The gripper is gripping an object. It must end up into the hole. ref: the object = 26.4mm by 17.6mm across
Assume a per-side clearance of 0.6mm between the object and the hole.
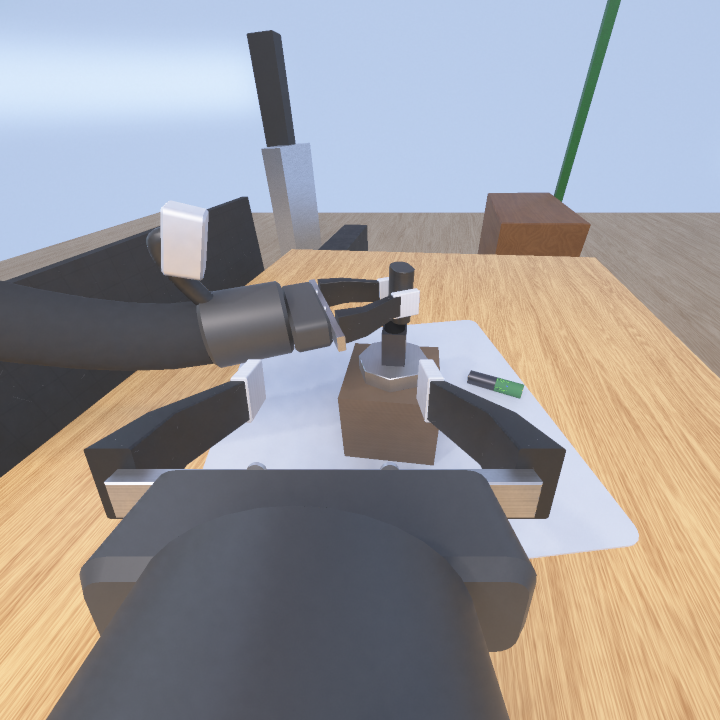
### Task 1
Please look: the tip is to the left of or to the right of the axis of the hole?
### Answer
Right
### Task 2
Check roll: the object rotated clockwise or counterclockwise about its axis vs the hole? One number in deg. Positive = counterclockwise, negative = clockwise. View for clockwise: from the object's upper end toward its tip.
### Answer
26
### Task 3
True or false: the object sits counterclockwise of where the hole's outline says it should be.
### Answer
True.
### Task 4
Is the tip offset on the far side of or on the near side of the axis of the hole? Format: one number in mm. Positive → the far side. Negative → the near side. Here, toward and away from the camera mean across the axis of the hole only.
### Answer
6.9
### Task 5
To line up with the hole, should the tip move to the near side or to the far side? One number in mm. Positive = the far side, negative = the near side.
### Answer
-6.9
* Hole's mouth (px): (394, 326)
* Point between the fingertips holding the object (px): (409, 293)
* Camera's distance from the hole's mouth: 29.8 cm
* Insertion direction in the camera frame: [0.05, 0.81, 0.59]
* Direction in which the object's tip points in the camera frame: [0.02, 0.80, 0.60]
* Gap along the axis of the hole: 4.7 mm
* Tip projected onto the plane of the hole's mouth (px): (398, 322)
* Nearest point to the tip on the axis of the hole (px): (394, 321)
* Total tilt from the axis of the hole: 2°
